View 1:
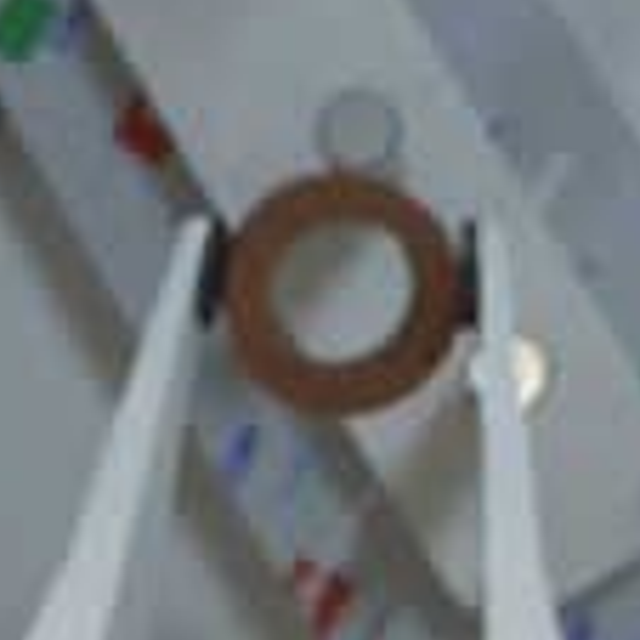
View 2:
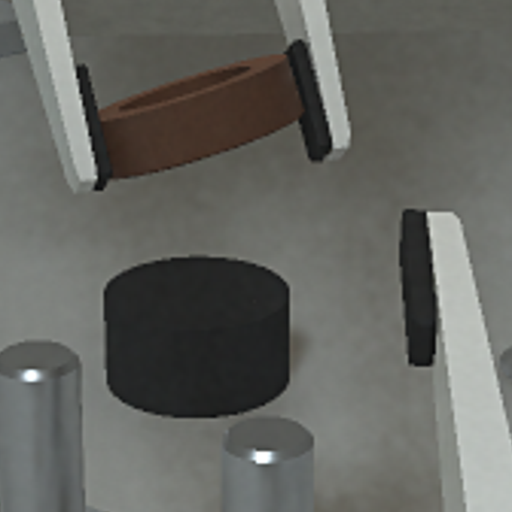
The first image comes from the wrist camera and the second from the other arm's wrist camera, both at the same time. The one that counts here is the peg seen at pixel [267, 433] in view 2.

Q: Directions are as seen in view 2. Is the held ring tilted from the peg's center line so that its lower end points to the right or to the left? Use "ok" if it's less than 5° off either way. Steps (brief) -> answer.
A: Lower end at [203, 145]
10 mm back along its center line: [176, 63]
If it were straight, that would be at [202, 63]
The difference has a component of 26.0 px to the left
At about 8.69 px/mm, that's 26.0 / 8.69 = 3.0 mm
Its tail end leans asin(3.0 / 10) = 17° that way, so its lower end points to the right
Answer: Right

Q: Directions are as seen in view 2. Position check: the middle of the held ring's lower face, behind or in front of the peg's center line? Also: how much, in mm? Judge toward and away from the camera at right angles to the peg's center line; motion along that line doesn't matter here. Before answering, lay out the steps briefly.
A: Lower end at [203, 145], peg at [267, 433]
Gap along the axis ≈ 27.1 mm
Pushed straight on, it lands at [206, 355]
Its miss has a component of 78.7 px away from the viewer
Scale that way ≈ 3.7 px/mm
Offset = 78.7 / 3.7 = 21.3 mm
Answer: Behind, 21.3 mm

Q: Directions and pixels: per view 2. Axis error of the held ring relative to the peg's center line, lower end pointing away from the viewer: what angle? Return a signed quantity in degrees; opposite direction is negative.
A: -12
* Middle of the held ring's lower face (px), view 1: [335, 286]
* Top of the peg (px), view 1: [357, 128]
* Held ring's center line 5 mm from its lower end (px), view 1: [343, 295]
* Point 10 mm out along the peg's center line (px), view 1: [353, 111]
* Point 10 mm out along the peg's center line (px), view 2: [267, 353]
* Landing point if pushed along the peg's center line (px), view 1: [349, 309]
